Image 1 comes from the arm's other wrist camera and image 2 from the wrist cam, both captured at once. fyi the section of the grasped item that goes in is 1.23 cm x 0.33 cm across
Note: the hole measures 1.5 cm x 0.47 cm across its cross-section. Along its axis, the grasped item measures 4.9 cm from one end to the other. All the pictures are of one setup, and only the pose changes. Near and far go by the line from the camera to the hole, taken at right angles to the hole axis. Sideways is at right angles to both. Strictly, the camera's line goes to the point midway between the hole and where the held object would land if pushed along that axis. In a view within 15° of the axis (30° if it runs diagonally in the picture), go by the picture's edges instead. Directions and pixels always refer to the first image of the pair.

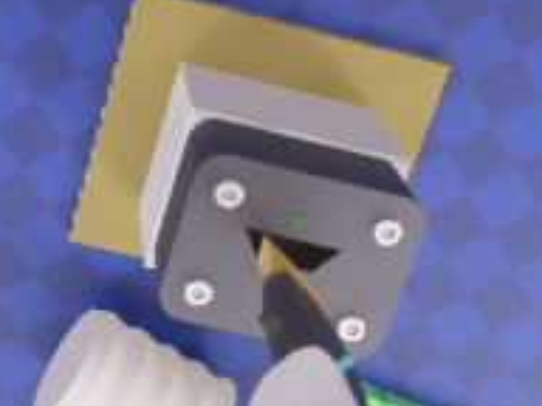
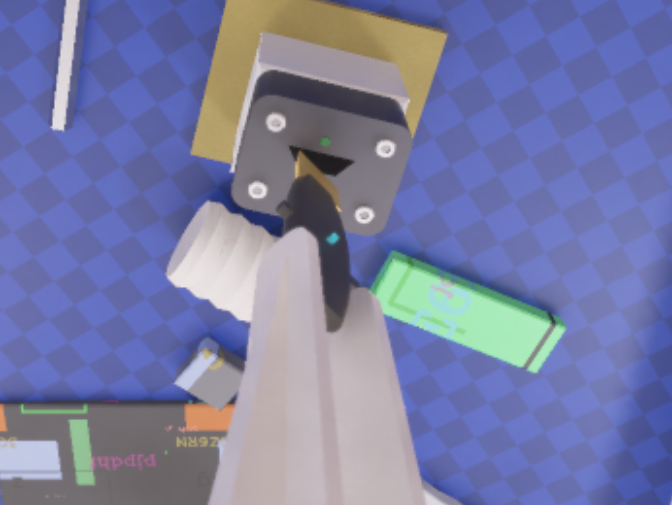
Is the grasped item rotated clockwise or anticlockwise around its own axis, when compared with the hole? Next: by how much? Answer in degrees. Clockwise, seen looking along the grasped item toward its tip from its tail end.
33° clockwise
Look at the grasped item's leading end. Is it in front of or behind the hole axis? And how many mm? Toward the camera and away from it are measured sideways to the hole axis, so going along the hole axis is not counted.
0.3 mm behind
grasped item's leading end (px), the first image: (283, 269)
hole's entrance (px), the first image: (289, 252)
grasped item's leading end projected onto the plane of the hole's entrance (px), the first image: (279, 258)

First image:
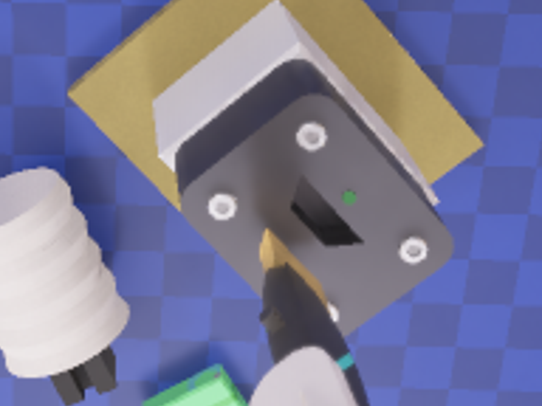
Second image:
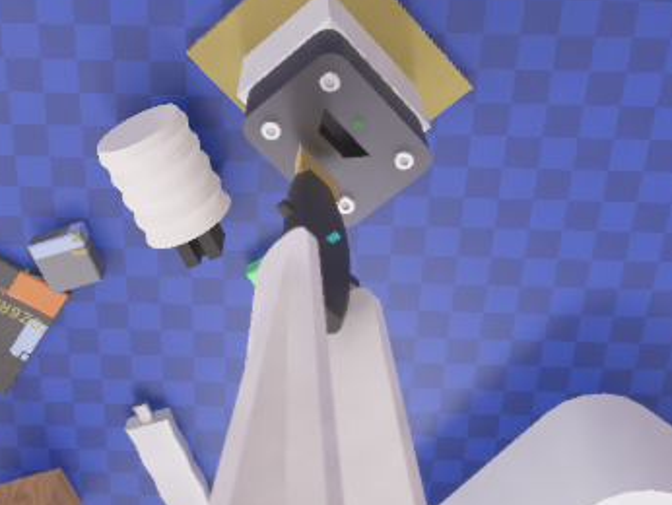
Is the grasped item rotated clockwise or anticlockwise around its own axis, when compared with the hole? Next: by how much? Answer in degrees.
1° anticlockwise
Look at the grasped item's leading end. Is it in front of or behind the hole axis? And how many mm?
2.8 mm behind
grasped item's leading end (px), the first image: (284, 261)
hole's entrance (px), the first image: (320, 218)
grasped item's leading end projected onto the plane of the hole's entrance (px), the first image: (280, 249)

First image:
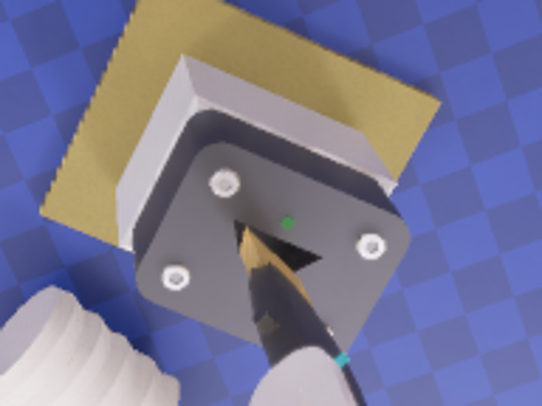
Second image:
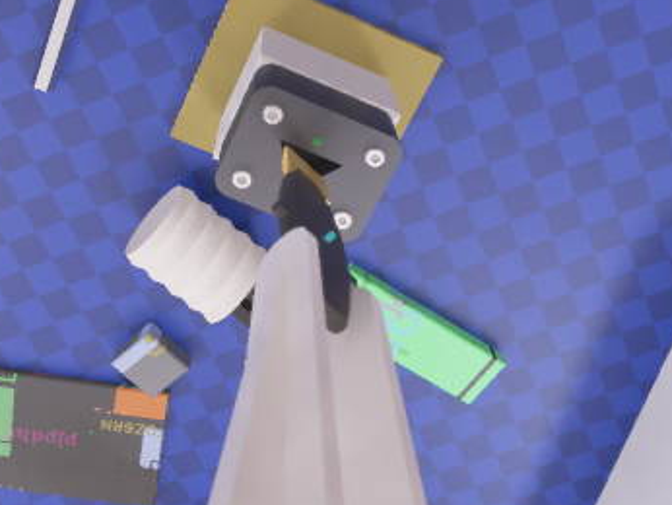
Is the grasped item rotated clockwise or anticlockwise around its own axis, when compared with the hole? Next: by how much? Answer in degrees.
22° clockwise
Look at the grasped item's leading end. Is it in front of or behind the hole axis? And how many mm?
1.2 mm in front
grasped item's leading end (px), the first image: (264, 259)
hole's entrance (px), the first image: (271, 251)
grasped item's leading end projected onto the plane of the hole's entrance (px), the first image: (260, 247)

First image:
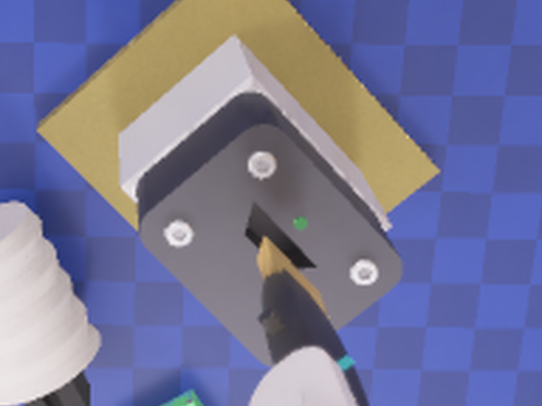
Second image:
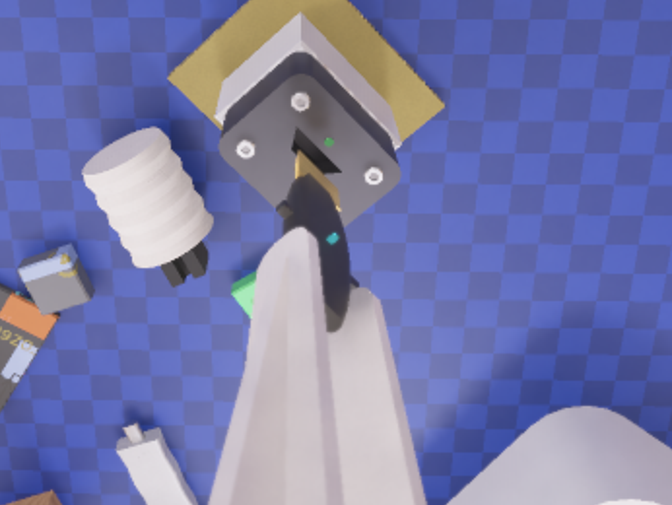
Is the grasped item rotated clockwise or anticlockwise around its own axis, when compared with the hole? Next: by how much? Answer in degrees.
0°
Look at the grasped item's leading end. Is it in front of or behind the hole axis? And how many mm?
0.0 mm
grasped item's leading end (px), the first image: (282, 268)
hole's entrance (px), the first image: (274, 243)
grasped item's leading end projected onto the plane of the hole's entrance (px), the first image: (274, 243)
